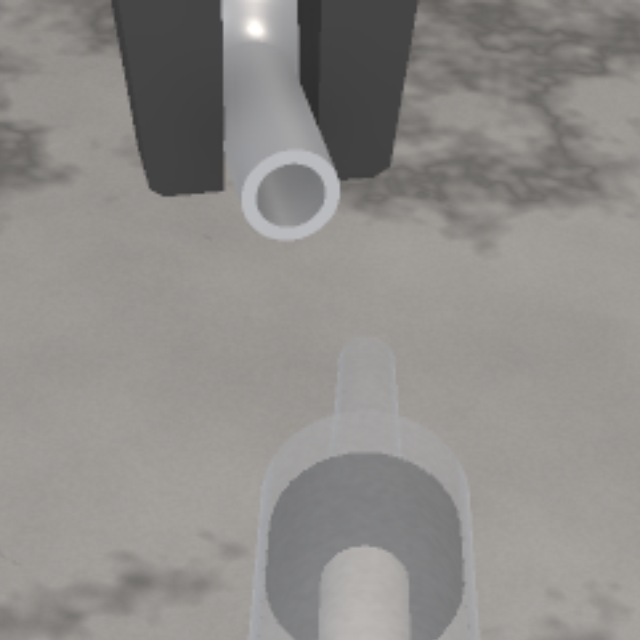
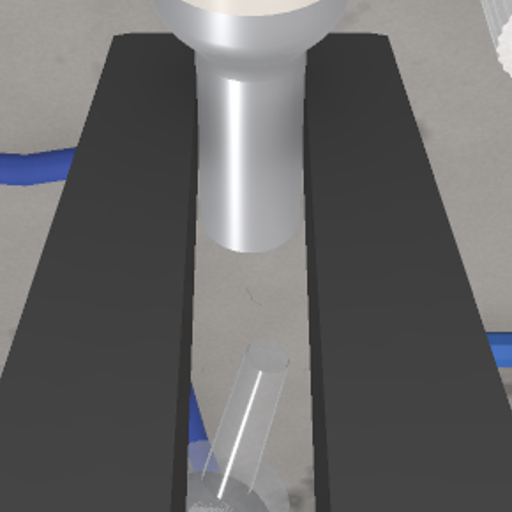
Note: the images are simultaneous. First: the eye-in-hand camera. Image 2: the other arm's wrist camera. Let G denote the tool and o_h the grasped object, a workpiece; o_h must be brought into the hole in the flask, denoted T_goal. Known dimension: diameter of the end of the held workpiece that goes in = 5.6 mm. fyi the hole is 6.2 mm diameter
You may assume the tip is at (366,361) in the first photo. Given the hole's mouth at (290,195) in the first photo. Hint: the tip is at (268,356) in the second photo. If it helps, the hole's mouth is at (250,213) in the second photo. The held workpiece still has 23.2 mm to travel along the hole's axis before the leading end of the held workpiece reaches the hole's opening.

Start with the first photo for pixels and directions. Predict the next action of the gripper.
Tilt the workpiece's tail end 10° to the right and 11° away from the viewer, pivoting on its tip. Shift the workpiece 1 mm to the left and 2 mm toward the viewer. Then slide it straight in.
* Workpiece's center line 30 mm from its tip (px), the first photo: (364,563)
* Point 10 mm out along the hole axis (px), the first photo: (313,257)
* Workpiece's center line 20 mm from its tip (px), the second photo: (225,484)
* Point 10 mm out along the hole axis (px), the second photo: (250,285)
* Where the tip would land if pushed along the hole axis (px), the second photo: (270,199)
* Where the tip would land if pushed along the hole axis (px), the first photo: (310,211)

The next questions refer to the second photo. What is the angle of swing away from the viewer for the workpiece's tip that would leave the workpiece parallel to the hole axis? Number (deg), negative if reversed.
-8

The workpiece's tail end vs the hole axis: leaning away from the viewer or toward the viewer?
Toward
